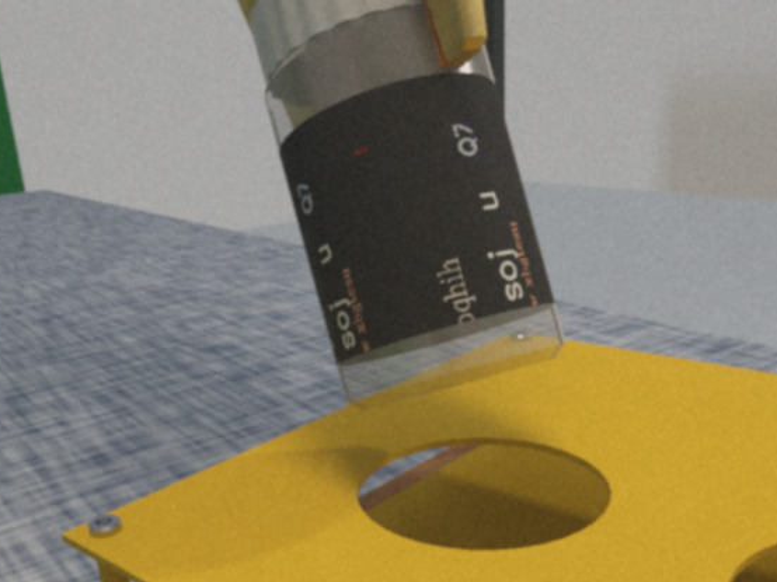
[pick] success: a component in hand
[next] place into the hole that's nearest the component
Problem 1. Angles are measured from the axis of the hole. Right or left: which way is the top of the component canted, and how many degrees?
Left, 14 degrees

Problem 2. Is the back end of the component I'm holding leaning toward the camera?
No.

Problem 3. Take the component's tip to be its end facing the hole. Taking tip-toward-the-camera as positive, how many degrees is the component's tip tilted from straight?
20 degrees

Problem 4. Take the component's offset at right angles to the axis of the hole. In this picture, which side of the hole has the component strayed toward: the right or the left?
It has strayed toward the left.

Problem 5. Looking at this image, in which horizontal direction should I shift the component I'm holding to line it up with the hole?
To the right.

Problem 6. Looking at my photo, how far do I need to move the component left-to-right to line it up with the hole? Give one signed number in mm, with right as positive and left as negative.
+3.9 mm

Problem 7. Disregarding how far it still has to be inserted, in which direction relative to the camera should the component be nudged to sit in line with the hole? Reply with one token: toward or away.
toward
